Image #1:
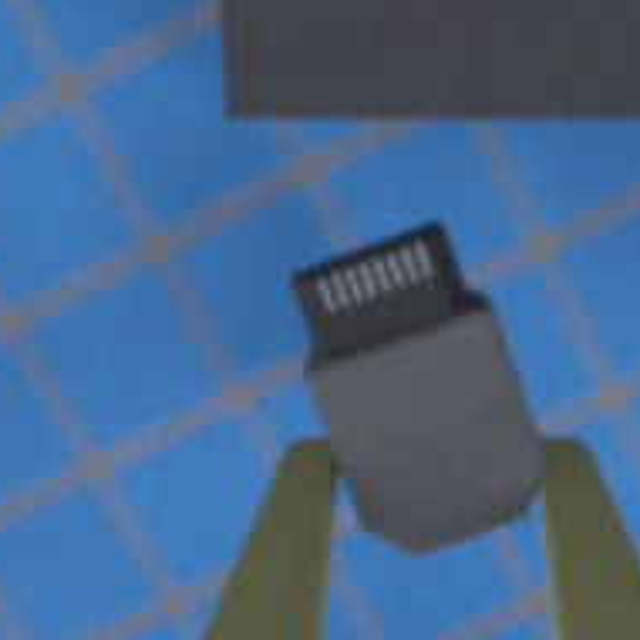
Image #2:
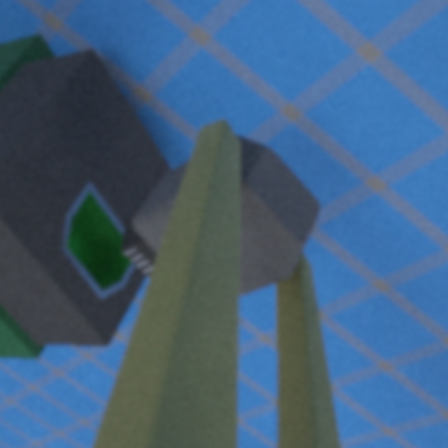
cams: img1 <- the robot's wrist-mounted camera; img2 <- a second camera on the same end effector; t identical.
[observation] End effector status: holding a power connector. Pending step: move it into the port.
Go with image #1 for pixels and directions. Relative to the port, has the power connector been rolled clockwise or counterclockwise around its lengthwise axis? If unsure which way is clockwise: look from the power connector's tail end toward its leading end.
Clockwise

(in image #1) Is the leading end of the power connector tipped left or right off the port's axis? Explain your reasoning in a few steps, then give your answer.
Leading end at [366, 251]
30 mm back along its center line: [453, 489]
If it were straight, that would be at [369, 504]
The difference has a component of 84.2 px right
At about 8.46 px/mm, that's 84.2 / 8.46 = 10.0 mm
Its tail end leans asin(10.0 / 30) = 19° that way, so its leading end points left
So: Left

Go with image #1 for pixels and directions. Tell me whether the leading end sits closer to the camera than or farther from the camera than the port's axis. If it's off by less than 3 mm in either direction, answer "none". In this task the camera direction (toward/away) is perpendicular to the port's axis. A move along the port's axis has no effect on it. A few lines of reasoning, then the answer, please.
Image #1: leading end at [366, 251], port at [382, 117]
Image #2: leading end at [160, 252], port at [99, 245]
Let g be the gap along the axis, d the offset away from image #1's camera, and s the offset to the right in image #1
s ≈ -1.9 mm
In image #1 it looks 14.7 mm out along the axis: 1.0 g - 0.02 d = 14.7
In image #2 it looks 2.0 mm across the axis (down is positive): -0.67 d - 0.74 s = 2.0
Solving: g = 14.7 mm, d = -0.9 mm
So: none

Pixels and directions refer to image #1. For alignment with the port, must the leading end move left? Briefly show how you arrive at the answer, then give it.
Leading end at [366, 251], port at [382, 117]
Gap along the axis ≈ 14.7 mm
Pushed straight in, it lands at [364, 117]
Its miss has a component of 17.7 px left
Scale that way ≈ 9.13 px/mm
Offset = 17.7 / 9.13 = 1.9 mm
So: No
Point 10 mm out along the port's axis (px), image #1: [383, 208]
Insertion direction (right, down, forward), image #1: [0.00, -0.97, -0.23]
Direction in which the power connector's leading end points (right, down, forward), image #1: [-0.33, -0.91, -0.24]
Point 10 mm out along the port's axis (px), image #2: [138, 243]
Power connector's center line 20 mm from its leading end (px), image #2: [227, 220]
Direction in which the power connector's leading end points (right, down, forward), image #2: [-0.66, 0.36, 0.65]
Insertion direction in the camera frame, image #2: [-0.84, 0.11, 0.52]
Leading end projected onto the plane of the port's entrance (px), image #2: [102, 255]
